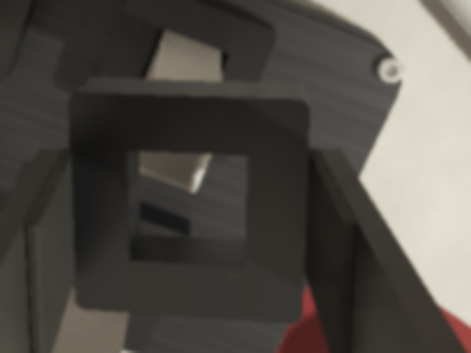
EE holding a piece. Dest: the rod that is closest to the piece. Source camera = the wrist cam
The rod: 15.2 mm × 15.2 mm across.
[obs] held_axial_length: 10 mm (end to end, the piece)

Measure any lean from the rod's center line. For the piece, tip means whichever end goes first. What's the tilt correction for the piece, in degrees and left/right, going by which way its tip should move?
6° left
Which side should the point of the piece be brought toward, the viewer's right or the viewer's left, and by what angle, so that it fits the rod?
The viewer's left, 6°
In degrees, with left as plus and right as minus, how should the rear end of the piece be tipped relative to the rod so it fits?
-6°
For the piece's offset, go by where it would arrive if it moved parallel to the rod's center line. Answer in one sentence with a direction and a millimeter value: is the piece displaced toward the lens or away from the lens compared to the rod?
It is displaced 1.4 mm away from the lens.
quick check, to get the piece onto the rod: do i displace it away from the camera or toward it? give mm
toward the camera, 1.4 mm
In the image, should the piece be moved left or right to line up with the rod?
Left
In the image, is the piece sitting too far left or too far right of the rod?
Right
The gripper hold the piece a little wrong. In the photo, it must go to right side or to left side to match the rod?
Left side
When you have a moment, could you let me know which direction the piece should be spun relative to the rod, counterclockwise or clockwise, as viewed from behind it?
Clockwise
